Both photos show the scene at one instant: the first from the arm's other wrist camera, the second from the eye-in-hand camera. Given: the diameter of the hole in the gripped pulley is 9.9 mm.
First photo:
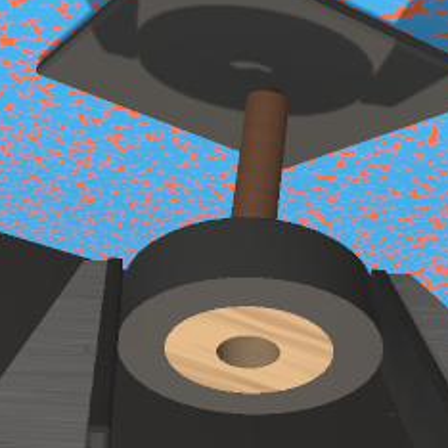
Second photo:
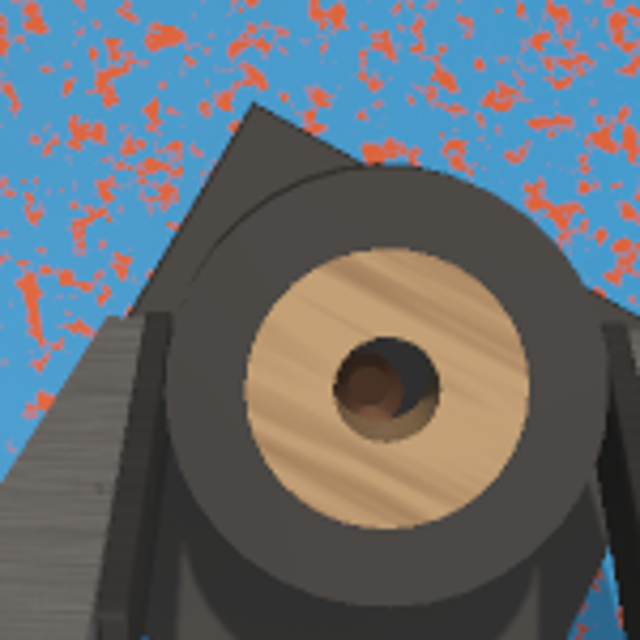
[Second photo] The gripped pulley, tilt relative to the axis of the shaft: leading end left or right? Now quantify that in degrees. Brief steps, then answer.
Leading end at (379, 371)
10 mm back along its center line: (386, 388)
If it were straight, that would be at (399, 350)
The difference has a component of 12.2 px left
At about 10.63 px/mm, that's 12.2 / 10.63 = 1.1 mm
Its rear end leans asin(1.1 / 10) = 6° that way, so its leading end points right
Answer: Right, 6°
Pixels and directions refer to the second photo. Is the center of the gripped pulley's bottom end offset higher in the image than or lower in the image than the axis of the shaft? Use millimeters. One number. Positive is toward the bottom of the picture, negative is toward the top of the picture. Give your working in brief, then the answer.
Leading end at (379, 371), shaft at (368, 386)
Gap along the axis ≈ 7.4 mm
Pushed straight on, it lands at (366, 385)
Its miss has a component of 0.9 px toward the top of the picture
Scale that way ≈ 9.62 px/mm
Offset = 0.9 / 9.62 = 0.1 mm
Answer: -0.1
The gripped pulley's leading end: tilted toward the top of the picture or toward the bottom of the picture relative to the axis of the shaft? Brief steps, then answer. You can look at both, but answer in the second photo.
Leading end at (379, 371)
10 mm back along its center line: (386, 388)
If it were straight, that would be at (399, 350)
The difference has a component of 37.1 px toward the bottom of the picture
At about 10.61 px/mm, that's 37.1 / 10.61 = 3.5 mm
Its rear end leans asin(3.5 / 10) = 20° that way, so its leading end points toward the top of the picture
Answer: Up
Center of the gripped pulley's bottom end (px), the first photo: (246, 290)
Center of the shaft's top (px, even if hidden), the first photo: (250, 245)
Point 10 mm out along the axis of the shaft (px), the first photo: (243, 306)
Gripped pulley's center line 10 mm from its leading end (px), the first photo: (248, 348)
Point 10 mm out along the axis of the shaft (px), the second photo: (386, 367)
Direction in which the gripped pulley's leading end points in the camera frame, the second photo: [0.01, -0.10, 1.00]
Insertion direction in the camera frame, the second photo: [-0.11, 0.26, 0.96]
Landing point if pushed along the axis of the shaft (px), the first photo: (251, 245)
